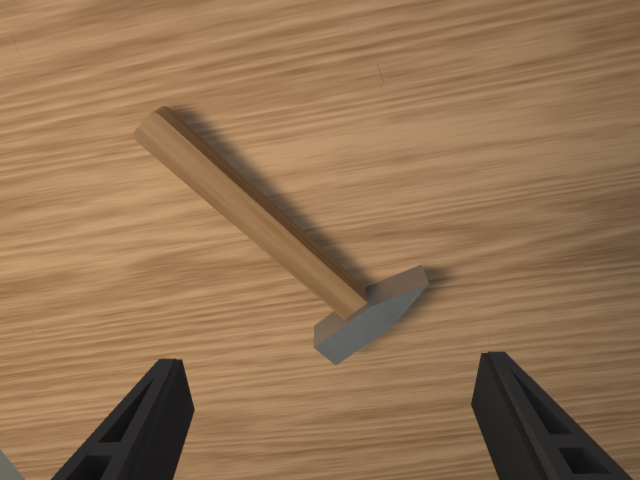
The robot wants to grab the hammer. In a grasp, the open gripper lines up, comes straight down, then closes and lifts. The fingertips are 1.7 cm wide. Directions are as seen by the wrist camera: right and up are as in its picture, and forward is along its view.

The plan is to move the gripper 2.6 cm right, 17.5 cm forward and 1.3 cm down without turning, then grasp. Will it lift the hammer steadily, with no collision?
Yes.

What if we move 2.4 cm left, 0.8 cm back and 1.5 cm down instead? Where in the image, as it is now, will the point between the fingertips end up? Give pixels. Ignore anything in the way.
(225, 462)

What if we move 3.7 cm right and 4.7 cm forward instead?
(433, 338)

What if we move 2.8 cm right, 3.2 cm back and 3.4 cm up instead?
(503, 242)

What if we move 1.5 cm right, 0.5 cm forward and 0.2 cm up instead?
(391, 368)

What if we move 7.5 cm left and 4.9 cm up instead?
(19, 180)
